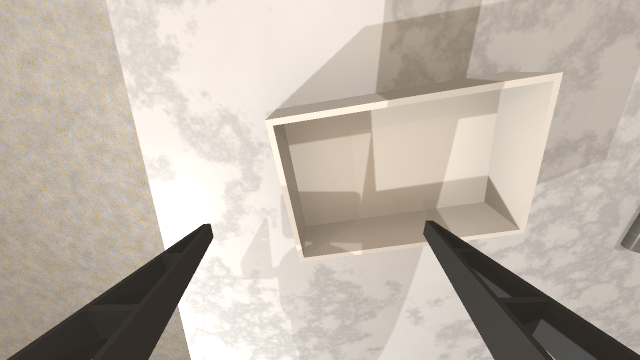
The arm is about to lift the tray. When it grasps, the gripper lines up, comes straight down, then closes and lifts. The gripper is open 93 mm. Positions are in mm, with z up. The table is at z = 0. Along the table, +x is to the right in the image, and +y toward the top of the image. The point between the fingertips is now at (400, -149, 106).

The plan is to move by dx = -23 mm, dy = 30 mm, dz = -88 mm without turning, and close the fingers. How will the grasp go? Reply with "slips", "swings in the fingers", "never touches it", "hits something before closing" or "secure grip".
secure grip
